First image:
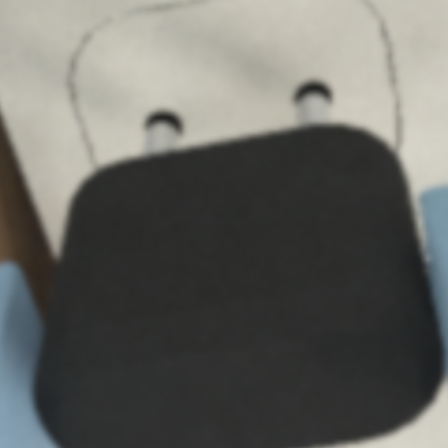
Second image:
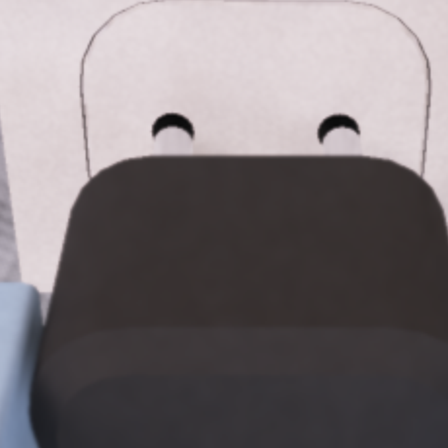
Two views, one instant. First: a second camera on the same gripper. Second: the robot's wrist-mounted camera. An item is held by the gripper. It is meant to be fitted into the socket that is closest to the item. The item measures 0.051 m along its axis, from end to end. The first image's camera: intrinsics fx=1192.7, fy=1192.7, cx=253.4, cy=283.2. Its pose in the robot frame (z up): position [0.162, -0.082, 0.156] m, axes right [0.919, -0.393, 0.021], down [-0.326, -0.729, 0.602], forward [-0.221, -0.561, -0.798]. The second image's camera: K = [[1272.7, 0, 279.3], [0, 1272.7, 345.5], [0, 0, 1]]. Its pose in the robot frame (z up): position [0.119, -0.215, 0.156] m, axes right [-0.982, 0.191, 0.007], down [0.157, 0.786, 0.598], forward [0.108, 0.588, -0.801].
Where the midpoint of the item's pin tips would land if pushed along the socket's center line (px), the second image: (257, 132)
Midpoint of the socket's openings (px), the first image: (238, 112)
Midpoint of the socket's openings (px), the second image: (255, 132)
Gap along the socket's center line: 2 mm
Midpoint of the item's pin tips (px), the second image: (257, 142)
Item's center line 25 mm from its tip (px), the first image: (237, 239)
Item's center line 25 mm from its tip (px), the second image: (257, 264)
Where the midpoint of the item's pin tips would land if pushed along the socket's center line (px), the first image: (236, 113)
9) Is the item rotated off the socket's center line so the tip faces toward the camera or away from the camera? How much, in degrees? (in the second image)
0.2° toward
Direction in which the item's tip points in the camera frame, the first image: [-0.01, -0.60, 0.80]
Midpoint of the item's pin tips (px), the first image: (236, 122)
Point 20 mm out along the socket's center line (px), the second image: (254, 223)
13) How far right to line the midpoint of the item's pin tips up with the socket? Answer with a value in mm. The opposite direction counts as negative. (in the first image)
0
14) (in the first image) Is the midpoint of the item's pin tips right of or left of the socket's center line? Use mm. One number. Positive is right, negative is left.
0
